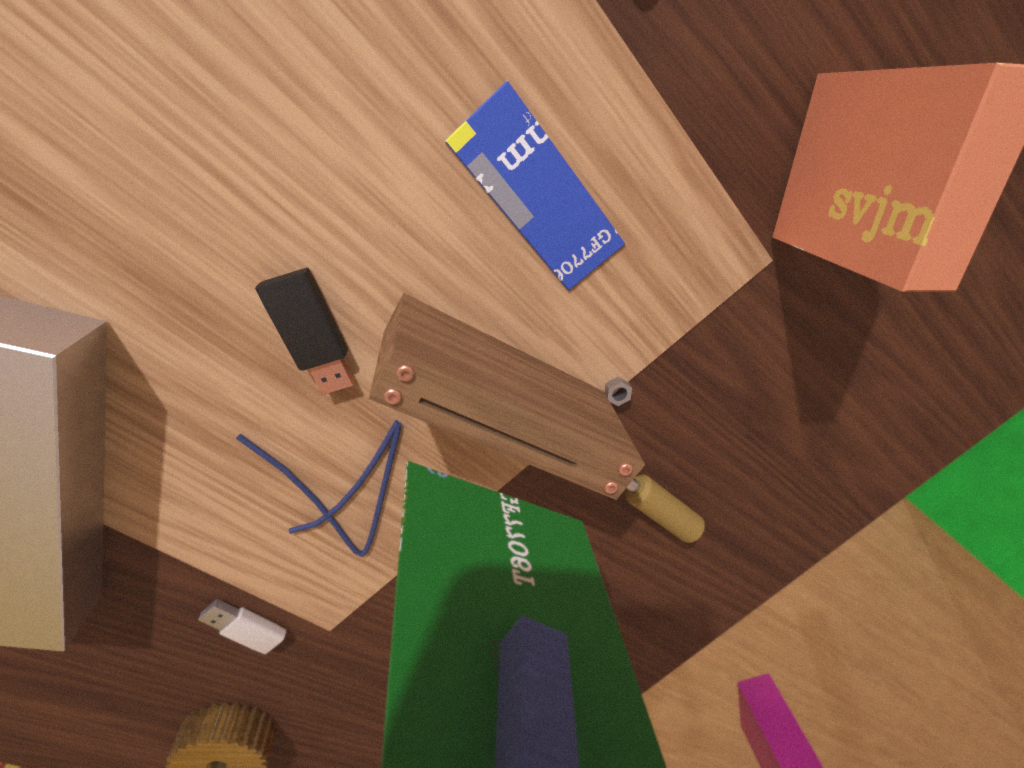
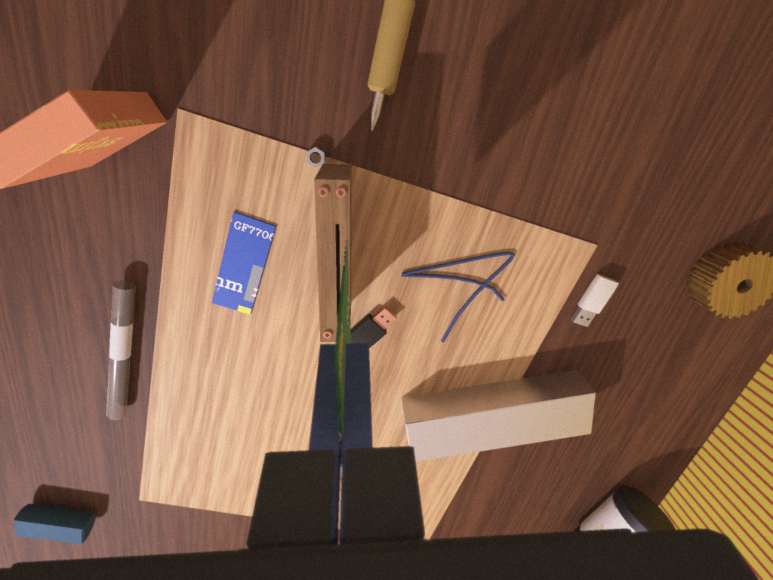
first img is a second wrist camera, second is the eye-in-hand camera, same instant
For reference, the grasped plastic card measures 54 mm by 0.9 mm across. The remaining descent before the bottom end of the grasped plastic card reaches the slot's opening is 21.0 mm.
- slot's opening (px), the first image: (502, 434)
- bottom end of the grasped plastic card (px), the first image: (499, 493)
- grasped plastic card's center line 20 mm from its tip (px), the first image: (508, 548)
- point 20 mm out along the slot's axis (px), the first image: (510, 476)
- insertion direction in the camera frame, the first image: [-0.12, -0.48, 0.87]
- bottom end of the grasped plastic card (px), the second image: (348, 294)
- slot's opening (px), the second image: (338, 275)
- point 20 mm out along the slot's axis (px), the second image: (336, 293)
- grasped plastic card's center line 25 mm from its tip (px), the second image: (346, 321)
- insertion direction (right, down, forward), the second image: [-0.06, -0.43, 0.90]
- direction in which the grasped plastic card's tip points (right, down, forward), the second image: [-0.06, -0.43, 0.90]
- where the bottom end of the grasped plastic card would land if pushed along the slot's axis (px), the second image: (349, 276)
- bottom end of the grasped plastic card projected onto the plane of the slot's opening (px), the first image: (492, 448)

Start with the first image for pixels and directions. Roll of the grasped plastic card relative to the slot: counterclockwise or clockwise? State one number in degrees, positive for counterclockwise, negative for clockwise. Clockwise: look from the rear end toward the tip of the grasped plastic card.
2

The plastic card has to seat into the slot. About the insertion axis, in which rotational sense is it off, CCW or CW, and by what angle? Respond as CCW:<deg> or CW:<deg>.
CCW:2

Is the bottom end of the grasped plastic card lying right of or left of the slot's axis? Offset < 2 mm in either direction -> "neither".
left

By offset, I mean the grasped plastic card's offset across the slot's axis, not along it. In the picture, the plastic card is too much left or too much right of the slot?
Too much left

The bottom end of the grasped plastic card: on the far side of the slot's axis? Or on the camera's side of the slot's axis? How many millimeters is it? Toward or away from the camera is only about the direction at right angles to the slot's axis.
4 mm to the far side

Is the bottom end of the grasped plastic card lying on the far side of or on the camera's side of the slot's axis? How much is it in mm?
4 mm to the far side

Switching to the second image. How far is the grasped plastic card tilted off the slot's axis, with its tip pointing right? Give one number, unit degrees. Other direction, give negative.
0
